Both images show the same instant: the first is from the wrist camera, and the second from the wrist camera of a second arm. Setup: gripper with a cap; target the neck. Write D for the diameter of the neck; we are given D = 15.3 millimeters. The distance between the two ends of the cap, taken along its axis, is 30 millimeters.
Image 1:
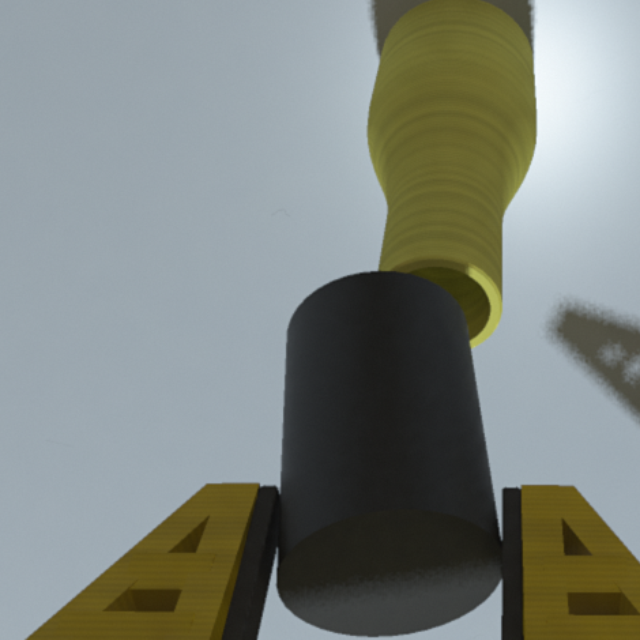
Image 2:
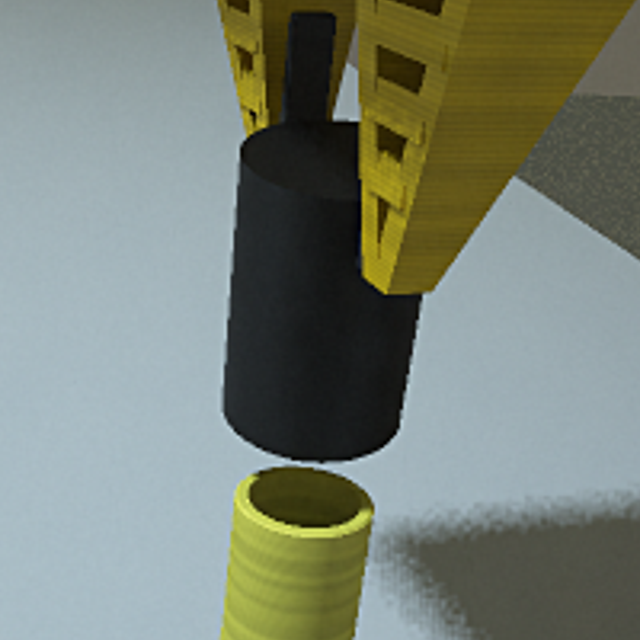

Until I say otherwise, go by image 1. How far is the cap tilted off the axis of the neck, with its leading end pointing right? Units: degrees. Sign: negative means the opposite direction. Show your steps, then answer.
Leading end at (378, 336)
20 mm back along its center line: (386, 485)
If it were straight, that would be at (356, 478)
The difference has a component of 31.1 px right
At about 10.62 px/mm, that's 31.1 / 10.62 = 2.9 mm
Its back end leans asin(2.9 / 20) = 8° that way, so its leading end points left
Final answer: -8
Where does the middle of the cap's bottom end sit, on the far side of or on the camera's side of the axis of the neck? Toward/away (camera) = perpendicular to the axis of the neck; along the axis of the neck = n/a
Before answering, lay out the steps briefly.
Image 1: leading end at (378, 336), neck at (437, 308)
Image 2: leading end at (310, 411), neck at (304, 498)
Let g be the gap along the axis, d the offset away from image 1's camera, and s the offset to the right in image 1
s ≈ -6.4 mm
In image 1 it looks 3.6 mm out along the axis: 0.64 g + 0.76 d + 0.03 s = 3.6
In image 2 it looks 9.7 mm out along the axis: 0.87 g - 0.14 d - 0.47 s = 9.7
Solving: g = 7.5 mm, d = -1.3 mm
Final answer: Camera's side
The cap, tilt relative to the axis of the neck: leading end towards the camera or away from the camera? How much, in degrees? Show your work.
If it were straight, the cap would be seen about 42° from end-on
It's seen about 45° from end-on
Its back end leans 45 - 42 = 3° away from the camera, so its leading end points towards the camera
Final answer: Towards, 3 degrees
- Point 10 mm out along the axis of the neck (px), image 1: (432, 367)
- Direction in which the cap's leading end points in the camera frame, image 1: [-0.13, -0.64, 0.76]
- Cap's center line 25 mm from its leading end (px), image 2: (336, 203)
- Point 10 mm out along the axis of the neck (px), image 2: (315, 416)
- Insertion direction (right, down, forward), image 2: [-0.07, 0.89, 0.46]
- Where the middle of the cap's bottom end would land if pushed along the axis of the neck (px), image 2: (303, 470)
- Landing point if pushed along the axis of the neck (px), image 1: (384, 293)
